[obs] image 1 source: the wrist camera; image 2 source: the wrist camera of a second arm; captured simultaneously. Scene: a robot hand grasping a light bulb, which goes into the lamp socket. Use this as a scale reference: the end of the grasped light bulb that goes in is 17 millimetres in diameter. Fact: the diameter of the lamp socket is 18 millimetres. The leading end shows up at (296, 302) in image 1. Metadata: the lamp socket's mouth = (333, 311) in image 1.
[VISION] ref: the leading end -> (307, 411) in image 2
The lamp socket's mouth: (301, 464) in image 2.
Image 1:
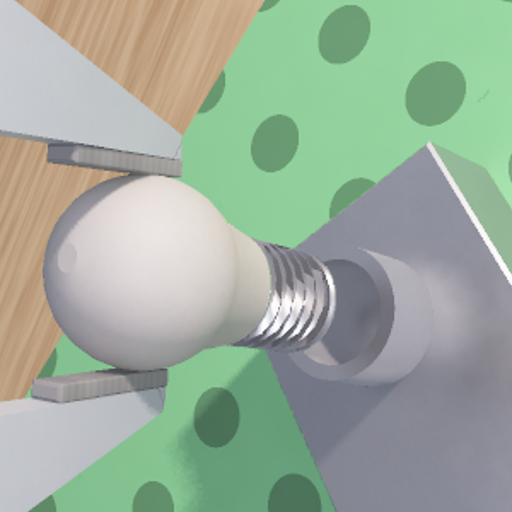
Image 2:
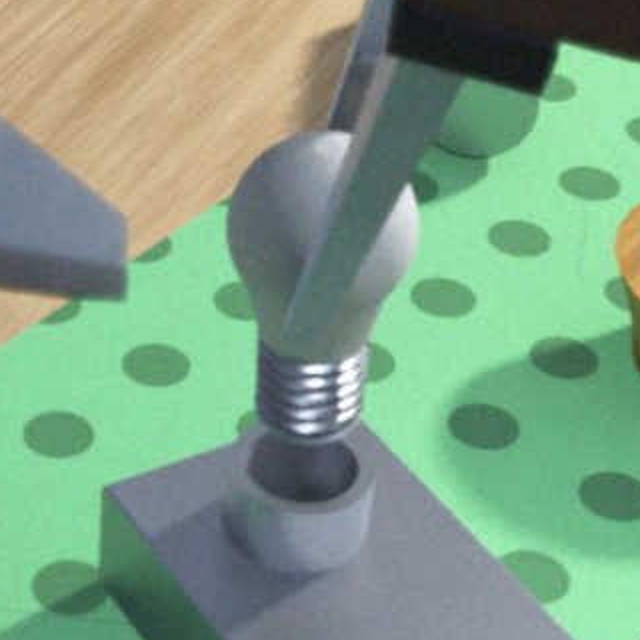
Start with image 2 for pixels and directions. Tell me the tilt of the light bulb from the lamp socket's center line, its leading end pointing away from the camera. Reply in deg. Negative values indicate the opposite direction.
+1
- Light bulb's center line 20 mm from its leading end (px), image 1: (212, 285)
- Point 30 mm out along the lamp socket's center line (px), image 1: (220, 285)
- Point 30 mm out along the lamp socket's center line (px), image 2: (320, 313)
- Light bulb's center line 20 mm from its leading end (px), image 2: (315, 308)
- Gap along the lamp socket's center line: 10.8 mm
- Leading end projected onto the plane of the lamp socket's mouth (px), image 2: (301, 463)
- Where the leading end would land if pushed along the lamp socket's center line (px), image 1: (333, 310)
